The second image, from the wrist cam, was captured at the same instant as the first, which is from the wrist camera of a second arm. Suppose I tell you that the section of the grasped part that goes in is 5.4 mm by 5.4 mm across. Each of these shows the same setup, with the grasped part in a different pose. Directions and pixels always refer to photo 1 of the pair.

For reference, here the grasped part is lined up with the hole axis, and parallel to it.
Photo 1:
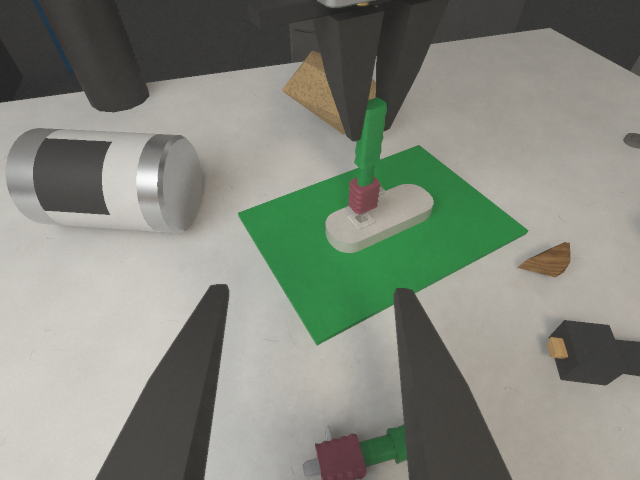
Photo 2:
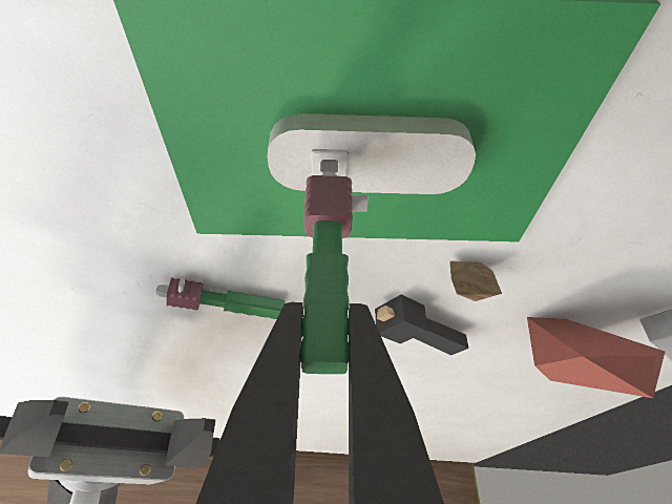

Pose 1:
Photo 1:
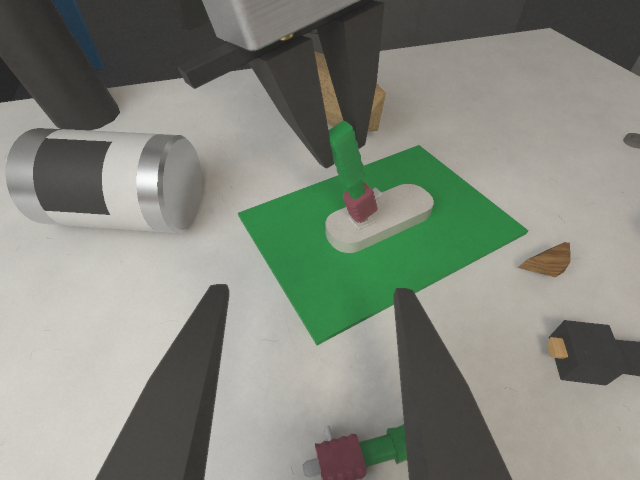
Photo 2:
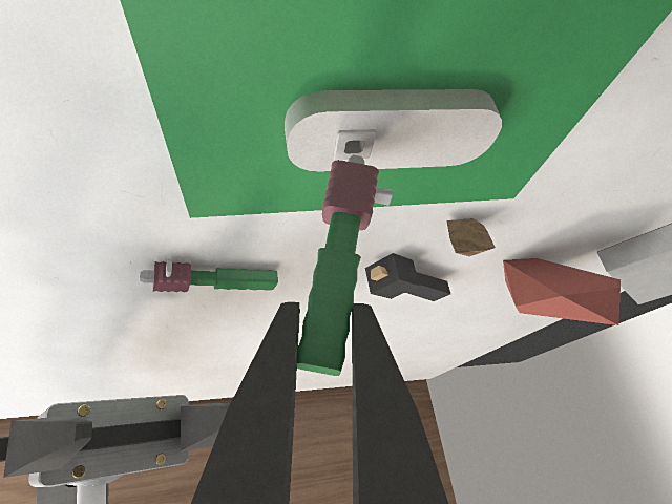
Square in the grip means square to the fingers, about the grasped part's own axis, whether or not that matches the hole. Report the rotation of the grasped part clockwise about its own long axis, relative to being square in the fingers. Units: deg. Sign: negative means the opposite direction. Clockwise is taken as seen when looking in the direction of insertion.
3
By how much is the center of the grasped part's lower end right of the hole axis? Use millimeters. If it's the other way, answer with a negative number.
1.8
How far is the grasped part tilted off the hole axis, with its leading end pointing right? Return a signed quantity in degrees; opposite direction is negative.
13
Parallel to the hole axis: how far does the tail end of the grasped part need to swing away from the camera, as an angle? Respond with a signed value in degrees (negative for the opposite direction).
13
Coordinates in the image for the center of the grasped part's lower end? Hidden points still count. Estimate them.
(364, 216)
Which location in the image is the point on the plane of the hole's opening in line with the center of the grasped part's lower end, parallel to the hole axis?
(364, 220)

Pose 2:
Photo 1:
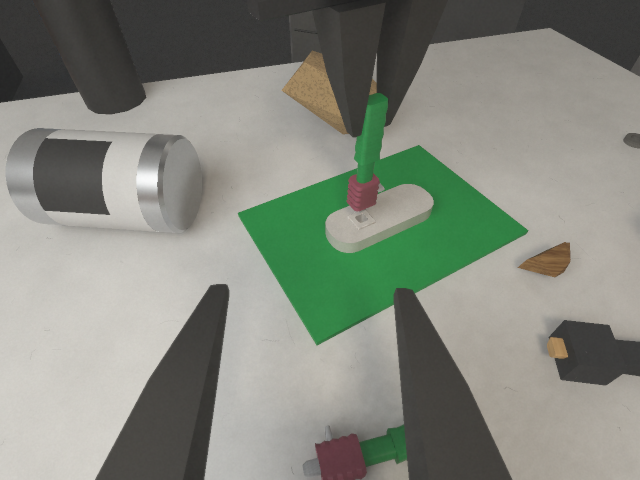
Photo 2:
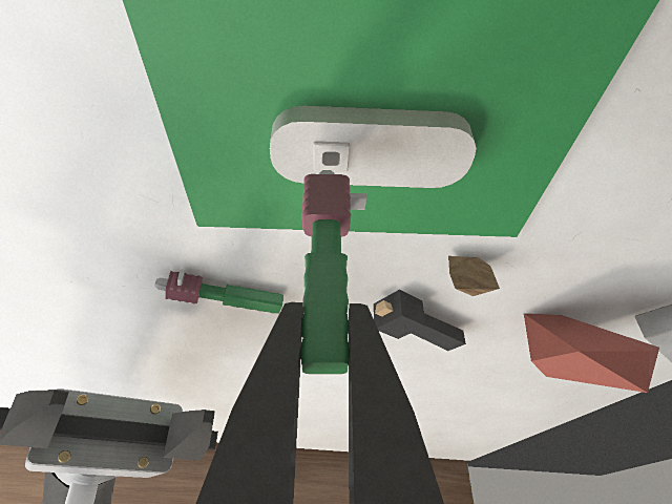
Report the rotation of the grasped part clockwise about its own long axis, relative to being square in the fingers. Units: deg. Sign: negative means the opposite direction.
0
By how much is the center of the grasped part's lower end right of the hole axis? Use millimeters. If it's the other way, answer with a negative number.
-1.0
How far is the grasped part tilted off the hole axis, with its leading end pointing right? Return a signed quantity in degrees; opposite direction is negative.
-1
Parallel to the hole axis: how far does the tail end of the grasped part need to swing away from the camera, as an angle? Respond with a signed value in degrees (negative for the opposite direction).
0
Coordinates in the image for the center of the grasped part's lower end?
(360, 209)
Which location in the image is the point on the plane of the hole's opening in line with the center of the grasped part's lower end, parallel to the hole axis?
(359, 219)

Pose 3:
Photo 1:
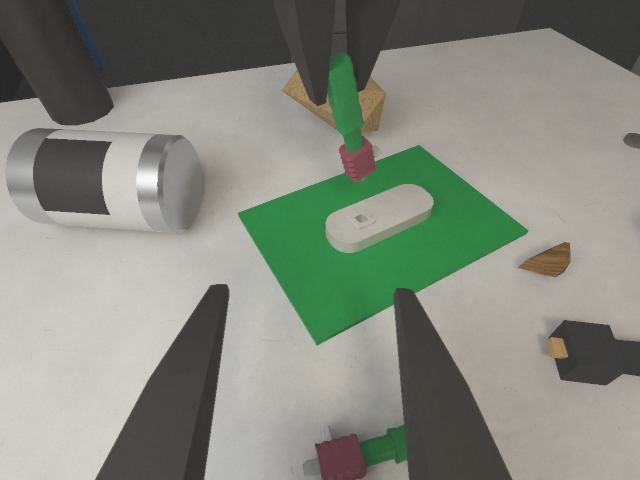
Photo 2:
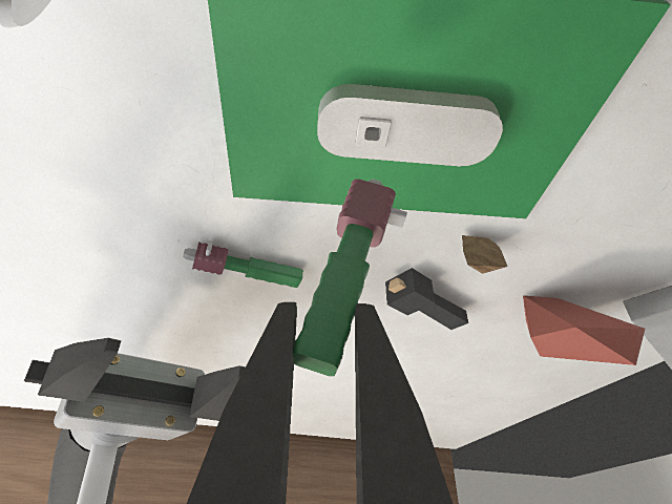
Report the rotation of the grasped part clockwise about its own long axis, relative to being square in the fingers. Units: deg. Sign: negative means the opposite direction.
5
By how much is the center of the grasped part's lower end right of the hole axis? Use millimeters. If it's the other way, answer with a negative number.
-1.7
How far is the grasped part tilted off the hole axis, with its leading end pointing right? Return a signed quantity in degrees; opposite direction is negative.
13
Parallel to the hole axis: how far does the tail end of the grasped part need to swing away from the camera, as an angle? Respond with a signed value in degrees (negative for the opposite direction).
10
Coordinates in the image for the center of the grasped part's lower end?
(362, 177)
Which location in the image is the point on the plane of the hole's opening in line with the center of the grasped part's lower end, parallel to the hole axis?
(358, 216)

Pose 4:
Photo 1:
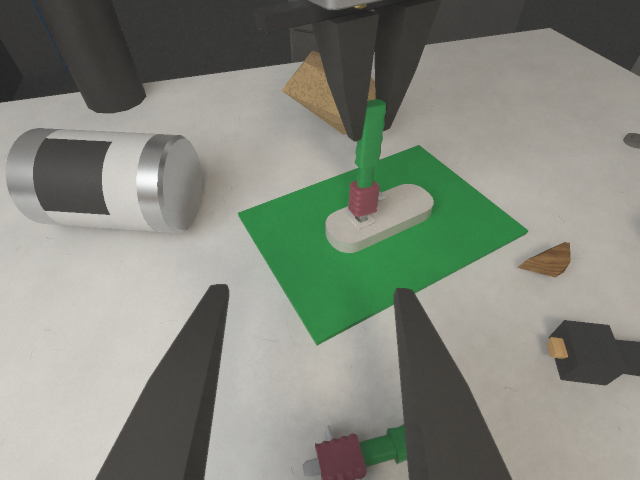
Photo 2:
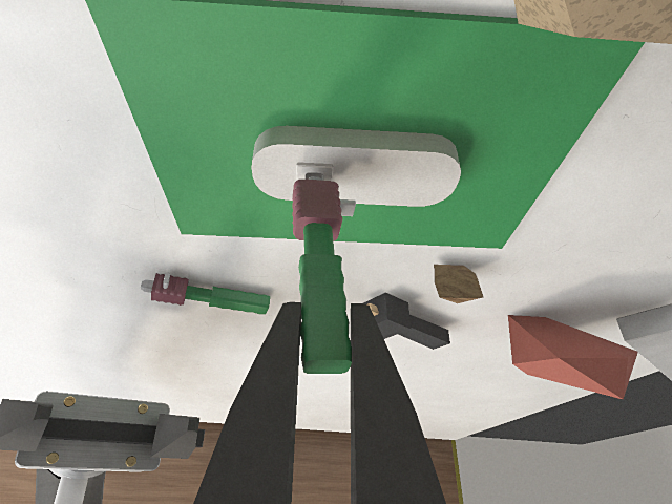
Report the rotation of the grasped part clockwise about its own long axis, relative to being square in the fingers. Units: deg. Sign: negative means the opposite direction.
8
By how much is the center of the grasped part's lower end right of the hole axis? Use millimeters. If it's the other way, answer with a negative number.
0.1
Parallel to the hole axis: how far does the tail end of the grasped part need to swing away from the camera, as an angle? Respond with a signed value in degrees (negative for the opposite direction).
-8
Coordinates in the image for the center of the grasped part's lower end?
(361, 217)
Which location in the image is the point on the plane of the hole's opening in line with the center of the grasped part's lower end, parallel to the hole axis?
(361, 218)
